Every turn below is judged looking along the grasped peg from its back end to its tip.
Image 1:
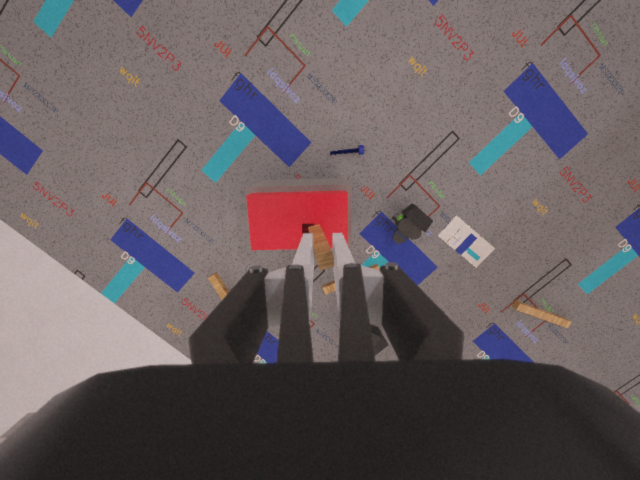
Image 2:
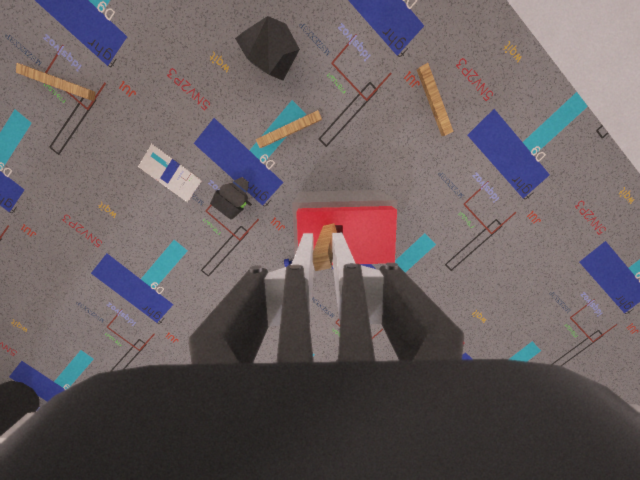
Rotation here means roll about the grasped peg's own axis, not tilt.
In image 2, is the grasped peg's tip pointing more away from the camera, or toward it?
away
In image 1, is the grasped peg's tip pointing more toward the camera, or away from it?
away
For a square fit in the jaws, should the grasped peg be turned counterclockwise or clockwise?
clockwise
